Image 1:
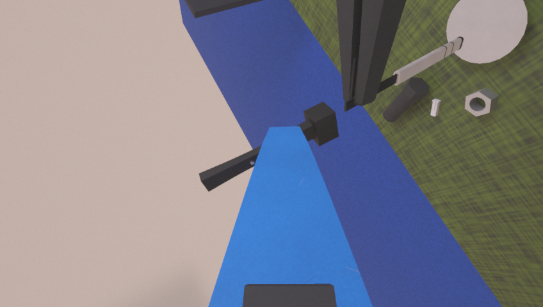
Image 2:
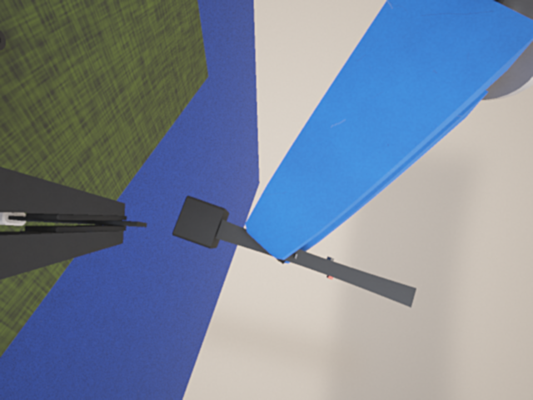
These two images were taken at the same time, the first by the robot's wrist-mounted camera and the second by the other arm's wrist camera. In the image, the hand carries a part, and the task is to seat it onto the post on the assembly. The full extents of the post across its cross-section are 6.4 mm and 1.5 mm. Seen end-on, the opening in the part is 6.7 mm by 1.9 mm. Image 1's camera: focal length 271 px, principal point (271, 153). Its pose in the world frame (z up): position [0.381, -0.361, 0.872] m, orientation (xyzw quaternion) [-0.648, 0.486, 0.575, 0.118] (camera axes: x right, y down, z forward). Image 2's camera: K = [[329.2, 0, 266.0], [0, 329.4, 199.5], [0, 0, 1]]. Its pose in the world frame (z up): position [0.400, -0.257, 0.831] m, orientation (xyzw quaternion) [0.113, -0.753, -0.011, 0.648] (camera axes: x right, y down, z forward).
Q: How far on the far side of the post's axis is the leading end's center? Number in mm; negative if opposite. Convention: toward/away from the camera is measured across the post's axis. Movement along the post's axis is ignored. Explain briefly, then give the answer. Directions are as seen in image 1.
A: Image 1: leading end at (331, 119), post at (345, 106)
Image 2: leading end at (185, 217), post at (142, 224)
Let g be the gap along the axis, d the offset away from image 1's camera, and s the offset downward in image 1
s ≈ 2.2 mm
In image 1 it looks 9.6 mm out along the axis: 0.74 g + 0.67 d - 0.01 s = 9.6
In image 2 it looks -3.1 mm across the axis (down is positive): 0.78 d - 0.63 s = -3.1
Solving: g = 15.0 mm, d = -2.2 mm
=> -2.2
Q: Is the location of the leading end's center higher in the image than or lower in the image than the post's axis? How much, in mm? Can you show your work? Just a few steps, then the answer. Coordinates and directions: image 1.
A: Leading end at (331, 119), post at (345, 106)
Gap along the axis ≈ 15.0 mm
Pushed straight on, it lands at (349, 108)
Its miss has a component of 3.7 px down in the image
Scale that way ≈ 1.72 px/mm
Offset = 3.7 / 1.72 = 2.2 mm
=> lower, 2.2 mm
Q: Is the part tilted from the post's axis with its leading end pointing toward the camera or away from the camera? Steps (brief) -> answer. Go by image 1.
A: If it were straight, the part would be seen about 51° from end-on
It's seen about 71° from end-on
Its rear end leans 71 - 51 = 20° away from the camera, so its leading end points toward the camera
=> toward
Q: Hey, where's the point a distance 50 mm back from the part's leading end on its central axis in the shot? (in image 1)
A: (250, 159)
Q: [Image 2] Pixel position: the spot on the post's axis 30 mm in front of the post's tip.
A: (228, 228)
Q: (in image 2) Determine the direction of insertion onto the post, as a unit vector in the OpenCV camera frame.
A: [-0.99, -0.03, 0.16]
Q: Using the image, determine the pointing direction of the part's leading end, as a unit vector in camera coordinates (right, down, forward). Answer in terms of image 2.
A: [-0.94, -0.33, 0.01]
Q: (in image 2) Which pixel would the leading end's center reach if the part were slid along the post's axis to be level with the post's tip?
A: (143, 215)
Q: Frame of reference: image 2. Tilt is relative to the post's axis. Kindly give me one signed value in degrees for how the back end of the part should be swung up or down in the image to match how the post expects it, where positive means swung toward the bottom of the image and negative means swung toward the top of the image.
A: -17°
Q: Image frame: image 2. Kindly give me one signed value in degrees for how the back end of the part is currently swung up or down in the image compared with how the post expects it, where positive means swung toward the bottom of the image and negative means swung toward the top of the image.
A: +17°
